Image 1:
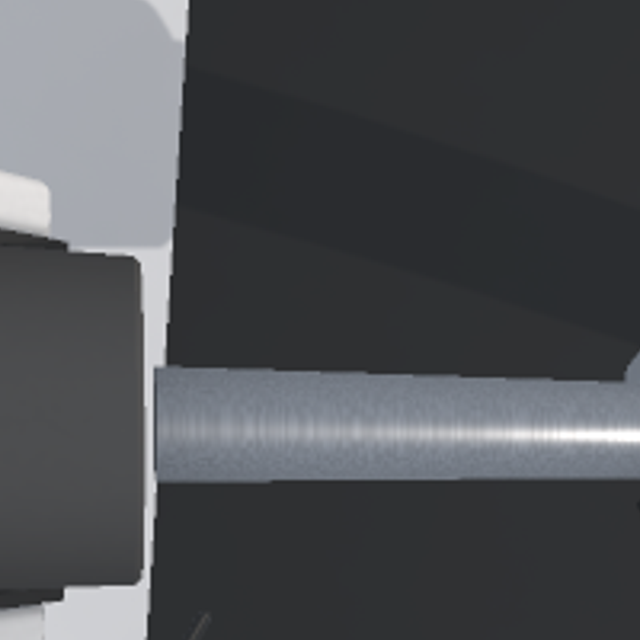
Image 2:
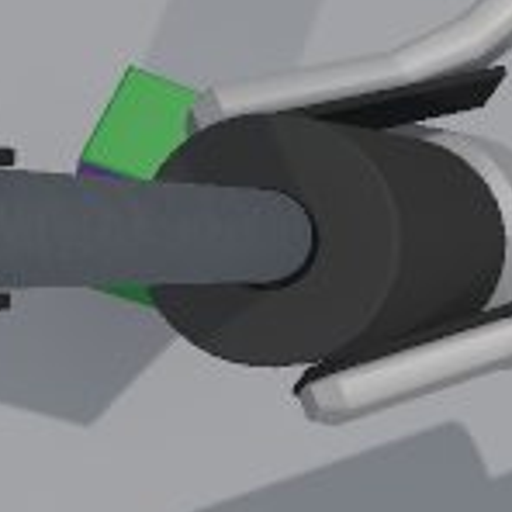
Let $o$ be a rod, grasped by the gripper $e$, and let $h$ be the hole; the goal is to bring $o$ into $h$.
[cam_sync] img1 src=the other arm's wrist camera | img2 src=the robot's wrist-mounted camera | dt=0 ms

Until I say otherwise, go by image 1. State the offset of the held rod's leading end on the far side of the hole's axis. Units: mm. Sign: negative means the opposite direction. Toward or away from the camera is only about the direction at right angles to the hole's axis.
-0.4
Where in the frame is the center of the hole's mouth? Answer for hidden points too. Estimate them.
[140, 420]
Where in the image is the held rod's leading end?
[154, 424]
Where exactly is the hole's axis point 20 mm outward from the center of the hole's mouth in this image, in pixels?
[452, 426]
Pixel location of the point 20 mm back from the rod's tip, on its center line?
[464, 428]
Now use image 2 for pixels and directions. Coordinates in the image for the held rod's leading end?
[265, 235]
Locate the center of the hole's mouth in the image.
[266, 239]
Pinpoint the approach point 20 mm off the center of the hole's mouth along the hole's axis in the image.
[114, 235]
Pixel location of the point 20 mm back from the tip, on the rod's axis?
[111, 231]
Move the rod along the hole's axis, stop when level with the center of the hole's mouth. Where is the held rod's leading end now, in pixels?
[270, 235]
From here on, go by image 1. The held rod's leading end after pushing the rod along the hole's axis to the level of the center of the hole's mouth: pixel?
[140, 423]
